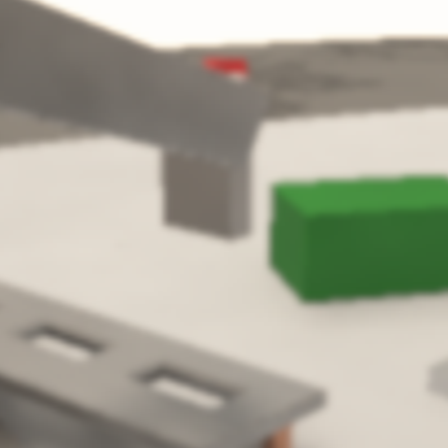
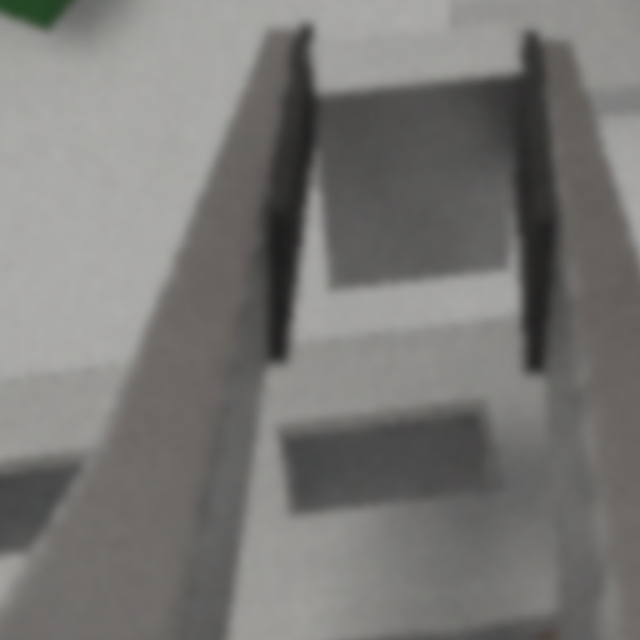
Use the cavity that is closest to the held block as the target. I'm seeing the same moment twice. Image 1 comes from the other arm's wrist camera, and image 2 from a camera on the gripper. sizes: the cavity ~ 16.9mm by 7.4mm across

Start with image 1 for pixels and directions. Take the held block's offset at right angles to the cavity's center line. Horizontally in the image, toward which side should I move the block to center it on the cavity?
The left.
